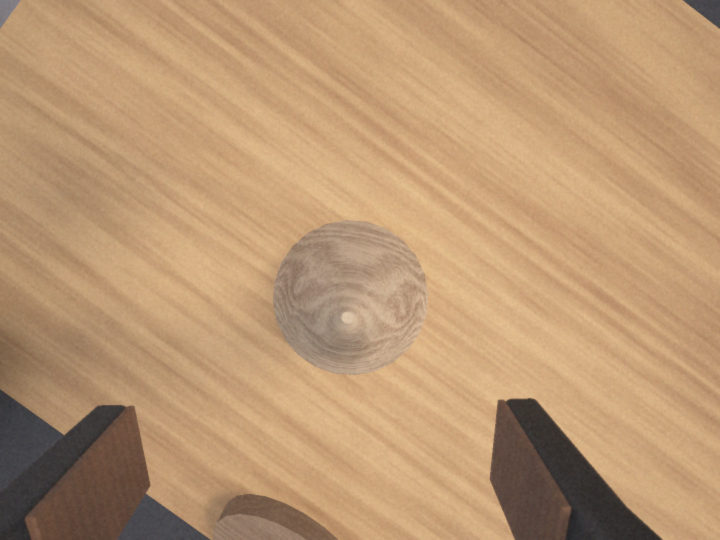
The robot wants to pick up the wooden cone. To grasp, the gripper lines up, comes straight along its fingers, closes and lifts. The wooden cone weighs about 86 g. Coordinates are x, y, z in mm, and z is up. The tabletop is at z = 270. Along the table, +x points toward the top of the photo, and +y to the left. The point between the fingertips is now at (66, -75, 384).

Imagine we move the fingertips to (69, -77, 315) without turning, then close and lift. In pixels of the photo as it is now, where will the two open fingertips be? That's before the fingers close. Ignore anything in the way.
(238, 361) and (441, 358)

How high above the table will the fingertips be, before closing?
45 mm

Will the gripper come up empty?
Yes
